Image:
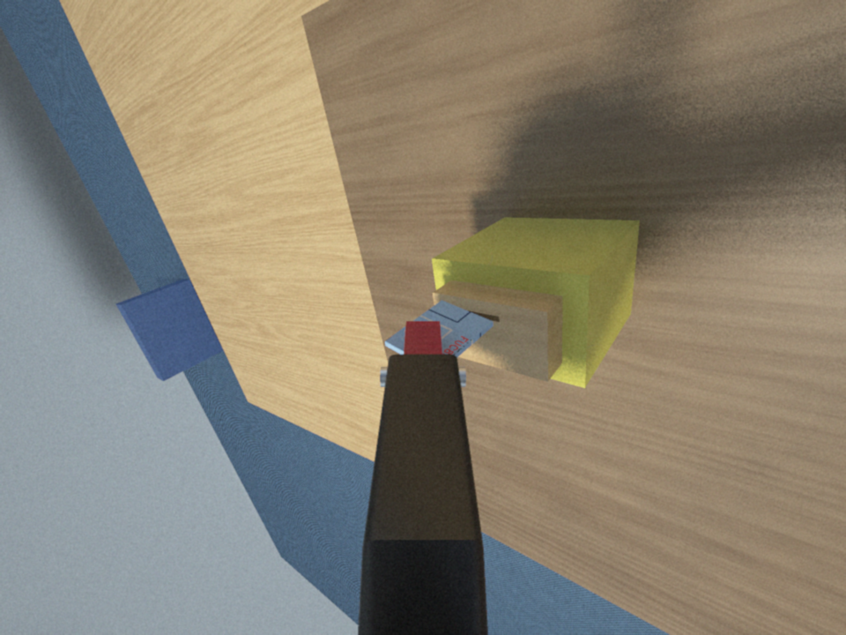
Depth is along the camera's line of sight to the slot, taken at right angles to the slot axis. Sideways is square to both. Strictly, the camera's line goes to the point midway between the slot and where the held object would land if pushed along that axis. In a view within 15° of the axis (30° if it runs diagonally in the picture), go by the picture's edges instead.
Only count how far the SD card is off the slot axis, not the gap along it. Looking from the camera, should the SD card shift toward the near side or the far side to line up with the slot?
Far side
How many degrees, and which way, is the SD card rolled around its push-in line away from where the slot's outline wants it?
9.8° clockwise.
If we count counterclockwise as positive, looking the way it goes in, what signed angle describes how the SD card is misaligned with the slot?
-9.8°
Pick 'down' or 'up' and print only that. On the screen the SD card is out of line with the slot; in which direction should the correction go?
down
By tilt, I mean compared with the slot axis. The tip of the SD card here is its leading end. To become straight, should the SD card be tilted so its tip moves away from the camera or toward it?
It should be tilted so its tip moves away from the camera.
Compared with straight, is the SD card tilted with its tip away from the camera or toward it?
It's tilted with its tip toward the camera.
